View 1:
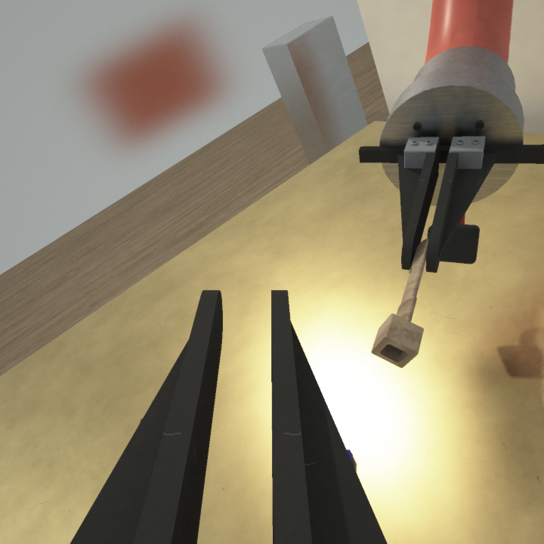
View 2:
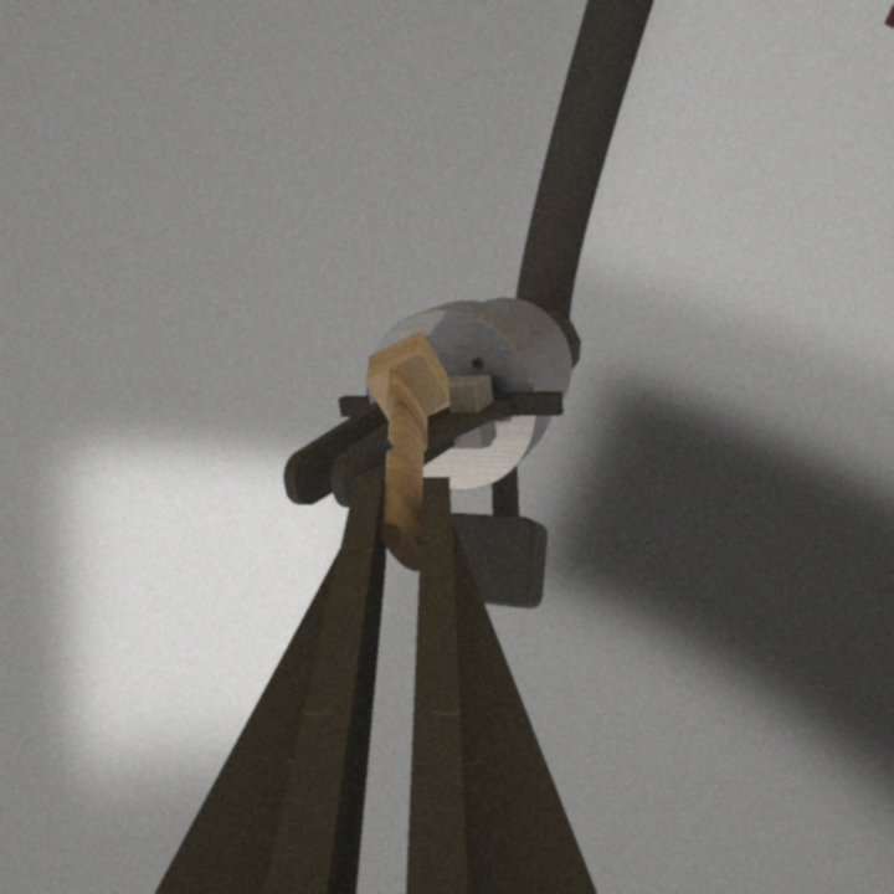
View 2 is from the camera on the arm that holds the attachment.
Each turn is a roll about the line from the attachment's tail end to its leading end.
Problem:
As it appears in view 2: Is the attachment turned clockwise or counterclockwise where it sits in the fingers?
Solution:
counterclockwise
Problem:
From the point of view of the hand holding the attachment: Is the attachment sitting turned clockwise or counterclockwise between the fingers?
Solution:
counterclockwise
